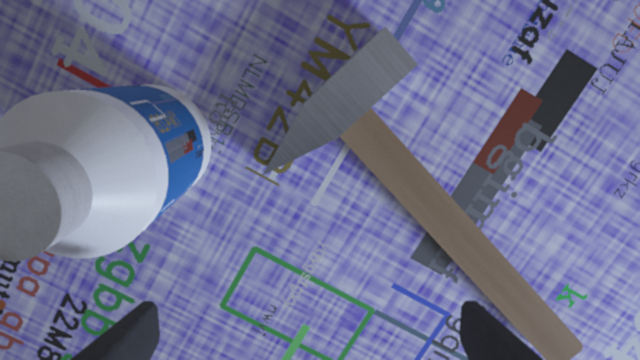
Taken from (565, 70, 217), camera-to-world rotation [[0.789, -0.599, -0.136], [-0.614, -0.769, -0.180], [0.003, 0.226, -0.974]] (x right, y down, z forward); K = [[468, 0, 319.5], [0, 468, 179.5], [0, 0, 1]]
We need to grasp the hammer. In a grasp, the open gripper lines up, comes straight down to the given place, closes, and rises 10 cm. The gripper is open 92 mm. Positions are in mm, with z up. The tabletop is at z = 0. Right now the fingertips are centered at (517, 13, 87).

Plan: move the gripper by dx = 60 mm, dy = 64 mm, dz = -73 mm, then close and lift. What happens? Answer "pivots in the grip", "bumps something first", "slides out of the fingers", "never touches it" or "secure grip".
slides out of the fingers

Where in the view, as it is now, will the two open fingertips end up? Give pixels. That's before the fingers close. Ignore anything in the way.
(221, 39) and (443, 39)

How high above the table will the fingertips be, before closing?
14 mm

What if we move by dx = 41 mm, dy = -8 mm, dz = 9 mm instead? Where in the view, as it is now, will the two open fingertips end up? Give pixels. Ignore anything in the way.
(277, 274) and (607, 273)
